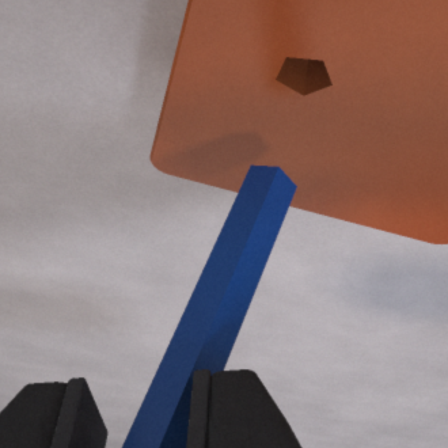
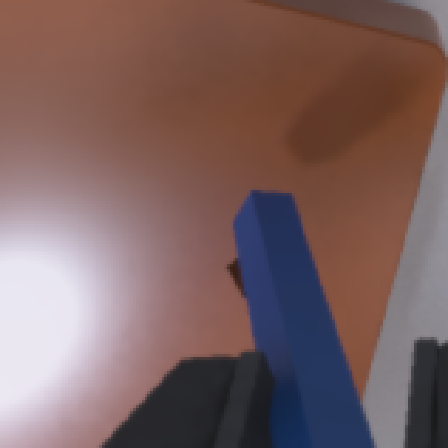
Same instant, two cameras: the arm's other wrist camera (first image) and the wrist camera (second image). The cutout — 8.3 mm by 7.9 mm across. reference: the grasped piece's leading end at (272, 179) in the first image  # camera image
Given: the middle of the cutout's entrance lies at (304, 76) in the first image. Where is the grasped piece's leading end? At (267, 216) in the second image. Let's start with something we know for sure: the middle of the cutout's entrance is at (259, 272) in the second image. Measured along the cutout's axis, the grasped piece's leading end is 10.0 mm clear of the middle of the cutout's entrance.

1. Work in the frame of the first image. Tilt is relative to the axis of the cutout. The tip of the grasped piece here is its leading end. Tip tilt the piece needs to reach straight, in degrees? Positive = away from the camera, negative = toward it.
-2.1°
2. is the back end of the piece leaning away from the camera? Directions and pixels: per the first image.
no
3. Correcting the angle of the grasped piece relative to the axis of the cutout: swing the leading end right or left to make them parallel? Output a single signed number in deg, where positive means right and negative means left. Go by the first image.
-12.2
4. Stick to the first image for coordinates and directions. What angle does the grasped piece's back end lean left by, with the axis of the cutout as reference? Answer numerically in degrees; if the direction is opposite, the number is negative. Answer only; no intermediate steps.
+12.2
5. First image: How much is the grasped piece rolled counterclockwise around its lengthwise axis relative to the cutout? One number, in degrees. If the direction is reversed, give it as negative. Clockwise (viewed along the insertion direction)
+19.7
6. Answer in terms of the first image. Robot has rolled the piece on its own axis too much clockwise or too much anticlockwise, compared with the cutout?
anticlockwise
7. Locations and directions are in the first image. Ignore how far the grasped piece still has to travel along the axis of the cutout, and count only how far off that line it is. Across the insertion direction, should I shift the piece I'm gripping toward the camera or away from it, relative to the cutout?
I should shift it toward the camera.
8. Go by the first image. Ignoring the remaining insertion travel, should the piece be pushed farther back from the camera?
No.
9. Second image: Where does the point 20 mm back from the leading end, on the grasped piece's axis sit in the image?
(288, 299)
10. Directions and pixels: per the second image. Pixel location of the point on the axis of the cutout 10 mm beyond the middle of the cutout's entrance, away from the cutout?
(249, 309)
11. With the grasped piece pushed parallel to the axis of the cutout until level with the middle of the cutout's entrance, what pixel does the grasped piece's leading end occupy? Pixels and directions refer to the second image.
(275, 184)
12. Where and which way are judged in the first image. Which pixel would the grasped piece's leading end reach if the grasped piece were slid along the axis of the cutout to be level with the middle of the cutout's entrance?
(279, 127)
